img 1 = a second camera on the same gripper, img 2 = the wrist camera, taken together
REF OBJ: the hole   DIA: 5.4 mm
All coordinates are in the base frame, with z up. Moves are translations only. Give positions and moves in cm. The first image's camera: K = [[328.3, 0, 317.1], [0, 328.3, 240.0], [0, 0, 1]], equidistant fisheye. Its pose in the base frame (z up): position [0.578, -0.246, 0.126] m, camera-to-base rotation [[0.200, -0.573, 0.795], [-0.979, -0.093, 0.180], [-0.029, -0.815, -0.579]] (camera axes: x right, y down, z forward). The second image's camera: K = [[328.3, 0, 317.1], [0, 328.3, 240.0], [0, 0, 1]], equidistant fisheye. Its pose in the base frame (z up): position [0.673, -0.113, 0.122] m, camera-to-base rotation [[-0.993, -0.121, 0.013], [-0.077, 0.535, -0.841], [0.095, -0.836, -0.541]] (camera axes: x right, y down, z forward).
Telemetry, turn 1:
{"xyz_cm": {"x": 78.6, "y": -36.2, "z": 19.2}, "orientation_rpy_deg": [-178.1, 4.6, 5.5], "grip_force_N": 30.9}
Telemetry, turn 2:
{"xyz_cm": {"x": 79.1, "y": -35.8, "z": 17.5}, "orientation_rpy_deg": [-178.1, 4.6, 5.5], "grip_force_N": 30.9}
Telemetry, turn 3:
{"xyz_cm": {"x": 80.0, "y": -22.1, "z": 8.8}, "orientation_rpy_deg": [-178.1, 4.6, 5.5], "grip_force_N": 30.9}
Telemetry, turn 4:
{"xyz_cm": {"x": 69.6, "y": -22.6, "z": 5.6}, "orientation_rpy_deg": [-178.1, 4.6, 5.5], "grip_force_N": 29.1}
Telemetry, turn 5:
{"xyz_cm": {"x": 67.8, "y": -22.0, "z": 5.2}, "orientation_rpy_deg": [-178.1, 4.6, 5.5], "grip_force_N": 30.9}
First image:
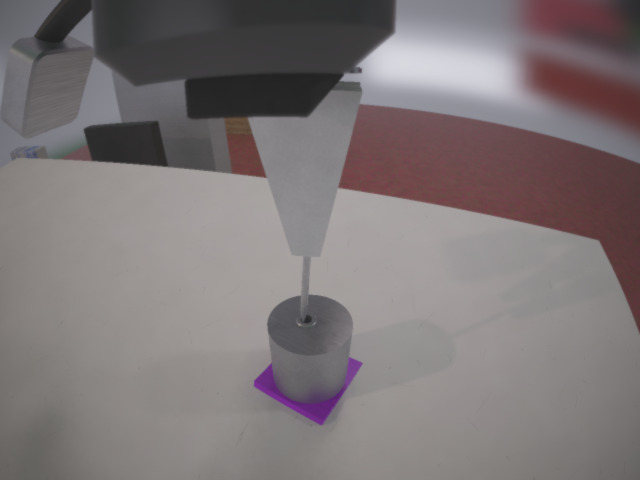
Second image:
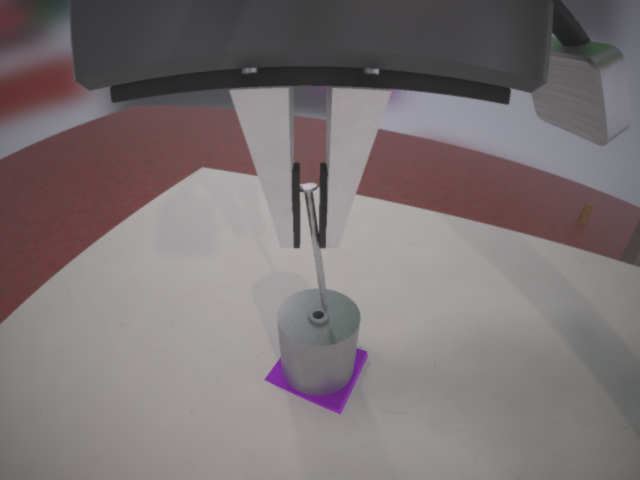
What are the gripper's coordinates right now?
{"x": 67.8, "y": -22.0, "z": 5.2}
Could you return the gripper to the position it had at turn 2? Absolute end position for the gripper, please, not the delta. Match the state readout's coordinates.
{"x": 79.1, "y": -35.8, "z": 17.5}
